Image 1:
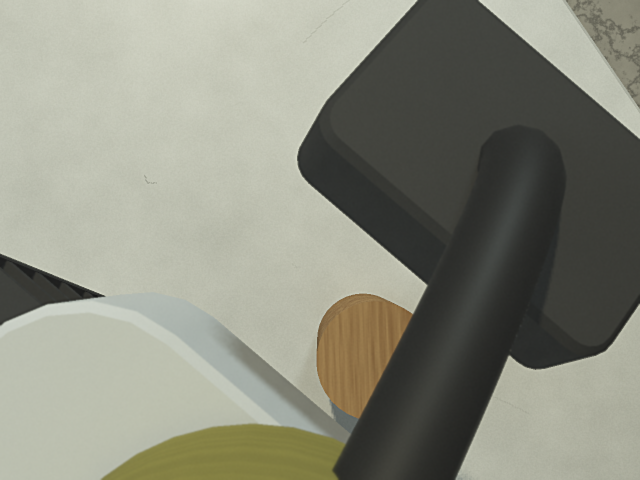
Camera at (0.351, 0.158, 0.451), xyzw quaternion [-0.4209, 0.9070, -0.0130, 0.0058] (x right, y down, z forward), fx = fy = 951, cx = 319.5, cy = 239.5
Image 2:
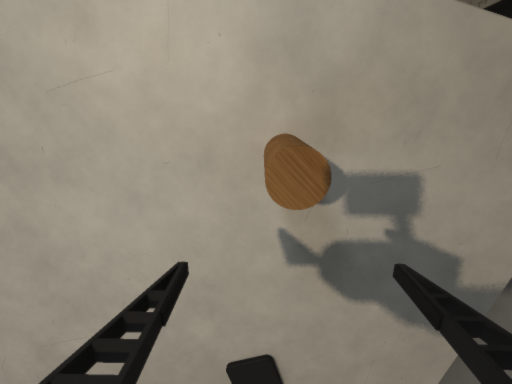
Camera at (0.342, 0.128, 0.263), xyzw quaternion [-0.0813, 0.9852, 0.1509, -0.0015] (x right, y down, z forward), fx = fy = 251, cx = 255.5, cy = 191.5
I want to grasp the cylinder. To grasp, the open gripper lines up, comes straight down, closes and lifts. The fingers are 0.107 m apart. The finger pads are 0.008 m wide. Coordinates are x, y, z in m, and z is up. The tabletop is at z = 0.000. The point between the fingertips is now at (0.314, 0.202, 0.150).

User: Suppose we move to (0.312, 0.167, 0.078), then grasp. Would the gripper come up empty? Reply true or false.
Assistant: false
